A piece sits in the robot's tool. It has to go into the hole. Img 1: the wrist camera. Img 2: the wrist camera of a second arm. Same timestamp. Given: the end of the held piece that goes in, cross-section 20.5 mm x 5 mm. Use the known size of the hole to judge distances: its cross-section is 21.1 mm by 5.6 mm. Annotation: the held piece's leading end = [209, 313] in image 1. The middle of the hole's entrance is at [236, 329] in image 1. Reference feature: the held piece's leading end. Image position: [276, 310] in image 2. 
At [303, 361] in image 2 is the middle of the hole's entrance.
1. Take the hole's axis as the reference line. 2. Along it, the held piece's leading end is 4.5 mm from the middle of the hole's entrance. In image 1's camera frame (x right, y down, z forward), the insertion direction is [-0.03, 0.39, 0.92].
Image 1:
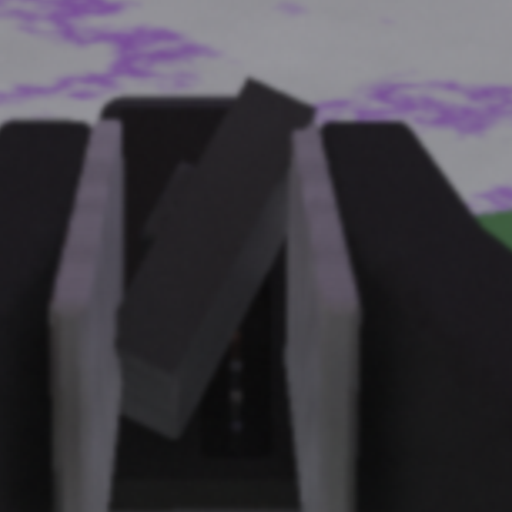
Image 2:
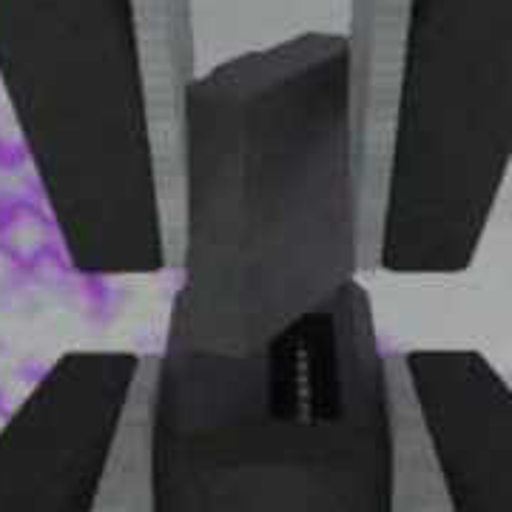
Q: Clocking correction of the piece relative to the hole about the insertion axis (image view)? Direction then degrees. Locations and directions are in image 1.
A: CCW 27 deg
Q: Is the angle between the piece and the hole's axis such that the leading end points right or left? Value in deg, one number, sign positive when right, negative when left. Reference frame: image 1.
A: 0
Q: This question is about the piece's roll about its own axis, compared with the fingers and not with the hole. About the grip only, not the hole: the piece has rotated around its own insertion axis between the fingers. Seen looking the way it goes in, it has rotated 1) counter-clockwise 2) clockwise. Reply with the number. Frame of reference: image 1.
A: 2
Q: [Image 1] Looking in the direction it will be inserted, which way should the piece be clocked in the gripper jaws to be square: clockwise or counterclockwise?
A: Counterclockwise
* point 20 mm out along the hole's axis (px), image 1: [240, 242]
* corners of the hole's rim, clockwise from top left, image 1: [201, 208], [269, 208], [272, 458], [201, 458]
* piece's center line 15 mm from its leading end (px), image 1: [211, 244]
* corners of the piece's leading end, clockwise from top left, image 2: [184, 350], [304, 265], [358, 275], [244, 362]
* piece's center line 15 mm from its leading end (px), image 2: [277, 125]
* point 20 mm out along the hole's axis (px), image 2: [304, 119]
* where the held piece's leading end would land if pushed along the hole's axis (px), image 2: [276, 362]
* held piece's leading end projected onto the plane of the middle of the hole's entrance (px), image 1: [209, 331]
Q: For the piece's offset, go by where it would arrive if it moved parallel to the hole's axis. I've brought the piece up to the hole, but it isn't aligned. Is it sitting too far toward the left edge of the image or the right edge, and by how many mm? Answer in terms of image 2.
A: The left edge, 2.2 mm
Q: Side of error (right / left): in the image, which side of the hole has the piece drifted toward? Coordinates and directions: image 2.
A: Left
